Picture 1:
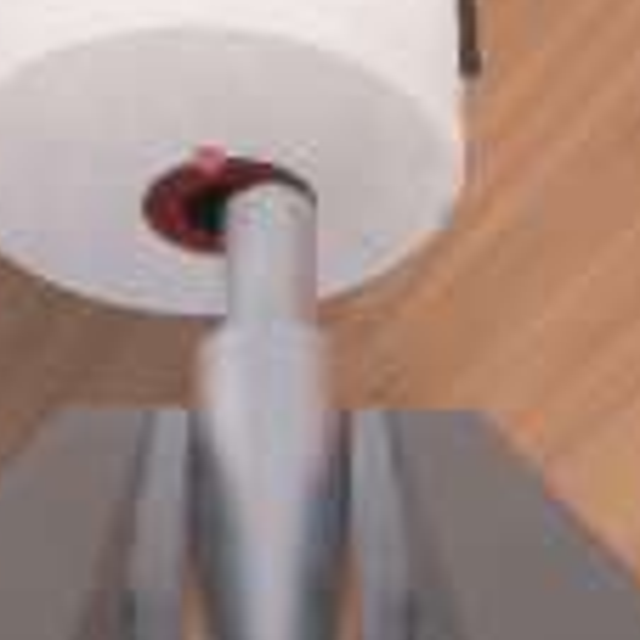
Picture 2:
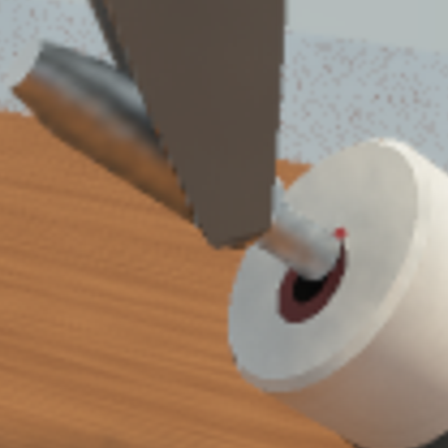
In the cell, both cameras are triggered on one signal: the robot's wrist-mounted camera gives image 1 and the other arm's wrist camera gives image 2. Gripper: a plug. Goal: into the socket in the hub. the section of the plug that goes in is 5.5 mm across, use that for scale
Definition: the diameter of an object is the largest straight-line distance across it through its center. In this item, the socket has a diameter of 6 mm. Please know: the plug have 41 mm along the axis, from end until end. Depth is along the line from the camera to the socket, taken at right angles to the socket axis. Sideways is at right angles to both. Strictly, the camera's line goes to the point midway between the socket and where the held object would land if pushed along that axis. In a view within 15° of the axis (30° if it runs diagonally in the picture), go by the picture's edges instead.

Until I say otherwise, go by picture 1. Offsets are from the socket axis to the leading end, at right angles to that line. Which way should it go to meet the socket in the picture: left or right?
Left
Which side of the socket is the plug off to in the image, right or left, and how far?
Right, 2 mm
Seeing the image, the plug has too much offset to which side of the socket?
The right
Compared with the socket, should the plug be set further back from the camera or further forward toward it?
Further back
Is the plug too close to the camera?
Yes.
